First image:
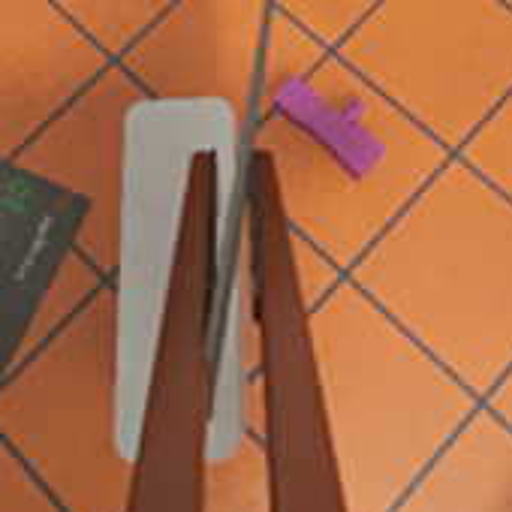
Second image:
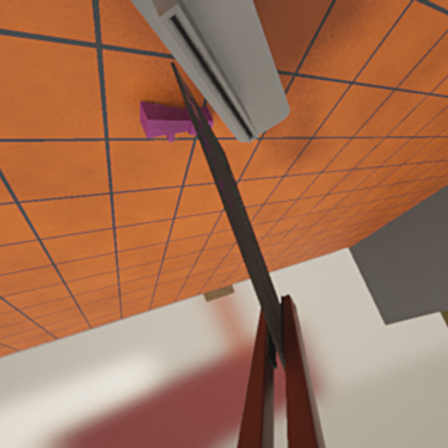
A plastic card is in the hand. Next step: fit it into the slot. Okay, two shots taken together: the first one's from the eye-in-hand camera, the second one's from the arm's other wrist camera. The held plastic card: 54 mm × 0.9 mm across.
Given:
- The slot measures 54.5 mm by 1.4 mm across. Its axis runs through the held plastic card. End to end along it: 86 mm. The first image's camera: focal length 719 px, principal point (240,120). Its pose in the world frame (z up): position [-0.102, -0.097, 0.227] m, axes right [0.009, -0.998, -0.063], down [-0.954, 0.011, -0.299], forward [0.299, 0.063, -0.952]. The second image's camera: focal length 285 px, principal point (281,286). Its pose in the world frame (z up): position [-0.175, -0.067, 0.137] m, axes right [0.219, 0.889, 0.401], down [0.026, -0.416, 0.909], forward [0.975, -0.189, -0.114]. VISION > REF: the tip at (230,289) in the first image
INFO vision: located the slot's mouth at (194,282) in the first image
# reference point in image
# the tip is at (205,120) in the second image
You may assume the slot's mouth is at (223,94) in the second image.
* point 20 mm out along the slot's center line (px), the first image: (182,273)
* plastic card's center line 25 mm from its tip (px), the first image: (233,257)
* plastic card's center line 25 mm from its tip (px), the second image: (232,193)
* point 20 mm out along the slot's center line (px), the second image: (247,146)
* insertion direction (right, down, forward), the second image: [-0.40, -0.91, 0.11]
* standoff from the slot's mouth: 5.9 mm
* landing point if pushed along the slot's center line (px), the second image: (198,105)
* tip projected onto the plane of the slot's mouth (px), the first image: (232,291)
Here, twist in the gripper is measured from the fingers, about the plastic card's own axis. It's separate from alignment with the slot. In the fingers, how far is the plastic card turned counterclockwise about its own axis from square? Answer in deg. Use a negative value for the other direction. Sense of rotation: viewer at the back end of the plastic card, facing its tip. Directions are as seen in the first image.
-10
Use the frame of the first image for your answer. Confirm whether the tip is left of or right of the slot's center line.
right
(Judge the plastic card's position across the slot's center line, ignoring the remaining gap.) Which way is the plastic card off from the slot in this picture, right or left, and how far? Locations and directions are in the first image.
Right, 8.7 mm
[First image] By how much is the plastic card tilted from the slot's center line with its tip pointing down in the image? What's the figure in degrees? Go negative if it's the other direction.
9
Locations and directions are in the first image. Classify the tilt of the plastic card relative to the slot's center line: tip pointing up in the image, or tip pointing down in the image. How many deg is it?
9° down
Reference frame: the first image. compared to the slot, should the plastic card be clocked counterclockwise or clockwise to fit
counterclockwise
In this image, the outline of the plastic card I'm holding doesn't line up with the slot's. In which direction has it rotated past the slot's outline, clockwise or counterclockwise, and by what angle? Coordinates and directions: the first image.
Clockwise, 10°.
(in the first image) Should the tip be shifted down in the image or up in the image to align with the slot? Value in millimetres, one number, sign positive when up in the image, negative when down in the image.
2.0
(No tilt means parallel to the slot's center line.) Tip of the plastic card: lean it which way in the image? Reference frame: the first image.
Right
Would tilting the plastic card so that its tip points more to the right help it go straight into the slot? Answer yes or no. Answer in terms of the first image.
yes
